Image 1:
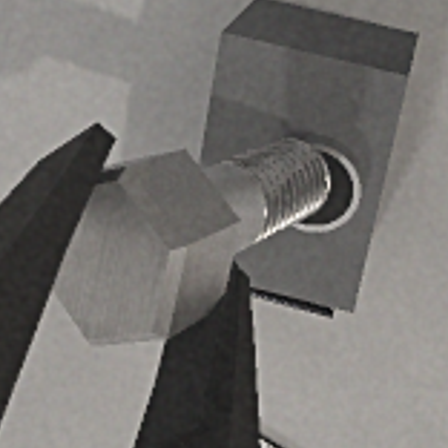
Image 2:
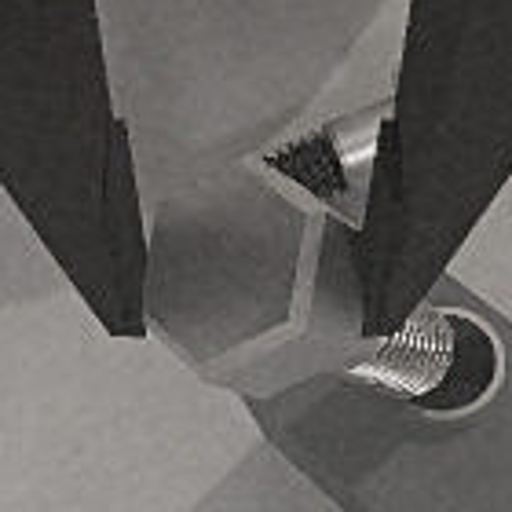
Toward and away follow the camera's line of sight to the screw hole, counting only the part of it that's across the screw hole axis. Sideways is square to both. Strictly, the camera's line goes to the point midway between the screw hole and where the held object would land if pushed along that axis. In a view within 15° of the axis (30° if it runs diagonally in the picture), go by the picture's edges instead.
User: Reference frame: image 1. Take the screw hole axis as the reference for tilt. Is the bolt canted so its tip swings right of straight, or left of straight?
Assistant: Right

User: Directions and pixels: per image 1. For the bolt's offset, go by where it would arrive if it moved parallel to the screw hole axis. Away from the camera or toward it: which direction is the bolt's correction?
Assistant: Away from the camera.

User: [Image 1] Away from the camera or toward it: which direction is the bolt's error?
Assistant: Toward the camera.

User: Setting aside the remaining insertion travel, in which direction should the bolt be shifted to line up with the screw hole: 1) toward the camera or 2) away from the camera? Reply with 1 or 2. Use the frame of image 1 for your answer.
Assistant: 2

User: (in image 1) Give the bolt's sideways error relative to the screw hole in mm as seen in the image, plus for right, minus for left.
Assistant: -5 mm

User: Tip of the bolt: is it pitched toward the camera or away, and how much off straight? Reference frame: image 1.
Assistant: Away, 2.4°

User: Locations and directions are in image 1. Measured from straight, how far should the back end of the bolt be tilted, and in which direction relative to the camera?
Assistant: 2.4°, away from the camera
